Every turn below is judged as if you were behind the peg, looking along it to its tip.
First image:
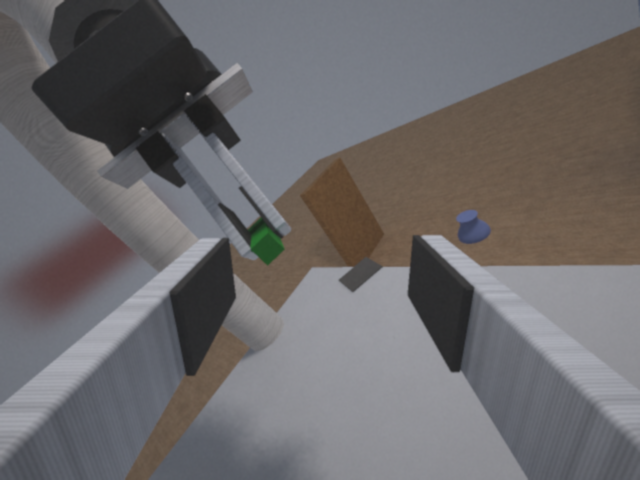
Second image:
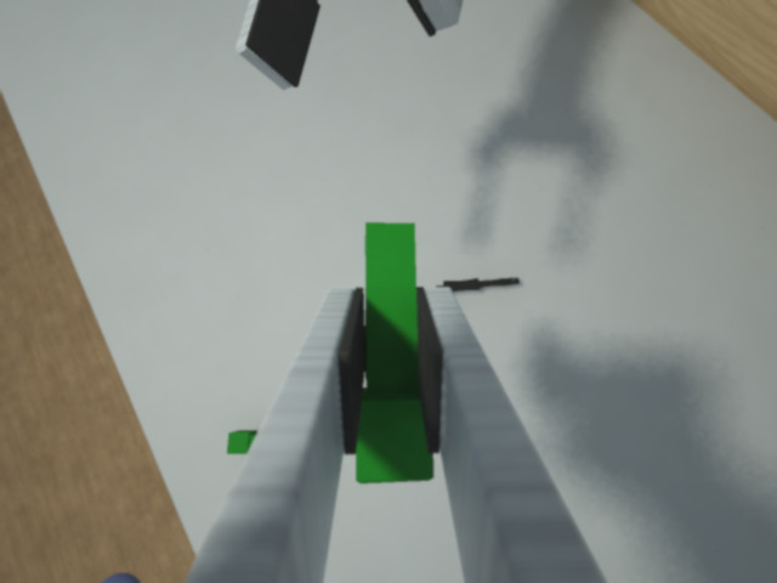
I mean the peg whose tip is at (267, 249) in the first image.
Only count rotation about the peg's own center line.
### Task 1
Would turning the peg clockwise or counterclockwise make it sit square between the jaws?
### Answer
counterclockwise
